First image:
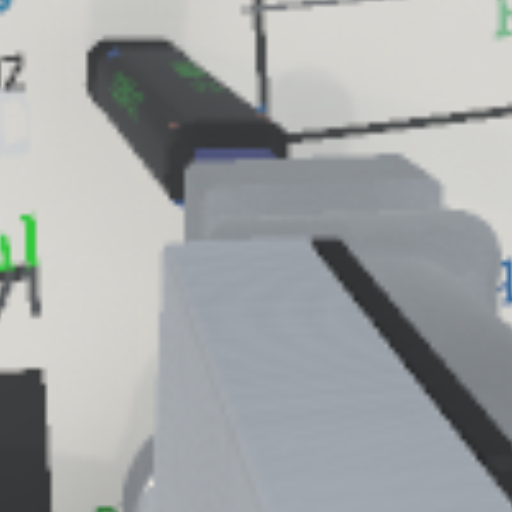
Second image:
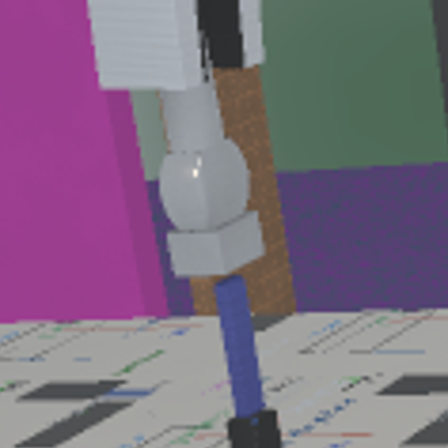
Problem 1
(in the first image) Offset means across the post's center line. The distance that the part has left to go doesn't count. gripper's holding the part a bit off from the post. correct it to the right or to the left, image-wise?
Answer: to the right

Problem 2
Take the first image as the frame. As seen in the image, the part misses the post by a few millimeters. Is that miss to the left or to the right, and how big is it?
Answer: To the left, 1.9 mm
